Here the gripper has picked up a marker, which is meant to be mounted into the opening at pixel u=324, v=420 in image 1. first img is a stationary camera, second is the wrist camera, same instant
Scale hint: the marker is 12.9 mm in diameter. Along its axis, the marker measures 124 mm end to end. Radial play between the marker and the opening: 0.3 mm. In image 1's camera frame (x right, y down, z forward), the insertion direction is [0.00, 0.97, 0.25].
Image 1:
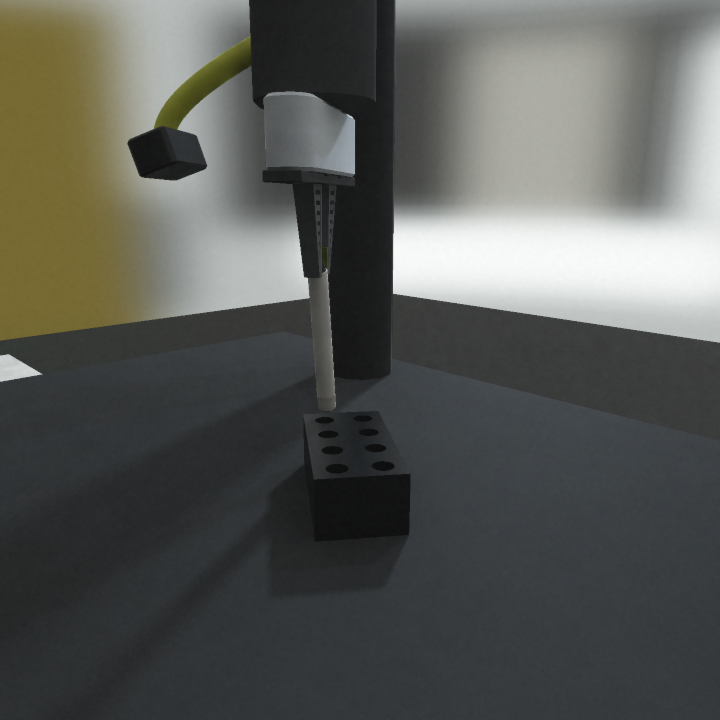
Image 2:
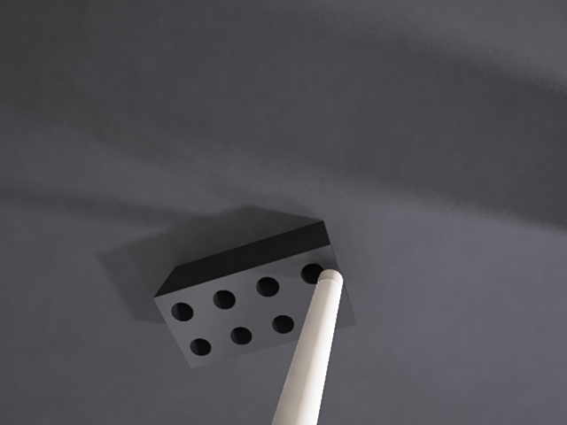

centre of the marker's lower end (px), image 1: [327, 407]
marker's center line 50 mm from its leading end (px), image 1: [322, 345]
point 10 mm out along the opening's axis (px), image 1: [324, 406]
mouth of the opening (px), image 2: [312, 273]
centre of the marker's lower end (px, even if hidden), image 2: [330, 279]
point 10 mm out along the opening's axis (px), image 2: [313, 283]
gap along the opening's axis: 6.4 mm
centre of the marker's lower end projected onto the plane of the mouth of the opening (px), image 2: [329, 273]
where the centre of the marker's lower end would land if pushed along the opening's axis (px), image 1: [327, 415]
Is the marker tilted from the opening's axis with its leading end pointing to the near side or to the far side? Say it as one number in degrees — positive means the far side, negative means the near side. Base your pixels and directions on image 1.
13.7
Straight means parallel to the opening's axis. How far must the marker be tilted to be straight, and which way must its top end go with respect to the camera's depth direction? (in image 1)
13.7 degrees, top end away from the camera
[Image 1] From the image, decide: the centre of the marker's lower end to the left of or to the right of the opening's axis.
right
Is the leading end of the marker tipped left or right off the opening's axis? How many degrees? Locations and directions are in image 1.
right, 2.9 degrees
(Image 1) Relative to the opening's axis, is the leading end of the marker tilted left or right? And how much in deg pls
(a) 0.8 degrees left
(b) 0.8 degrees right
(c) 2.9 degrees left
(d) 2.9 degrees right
d
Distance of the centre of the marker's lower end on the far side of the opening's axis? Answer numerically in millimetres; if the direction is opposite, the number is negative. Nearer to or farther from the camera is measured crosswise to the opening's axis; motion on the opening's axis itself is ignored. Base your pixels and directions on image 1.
9.4
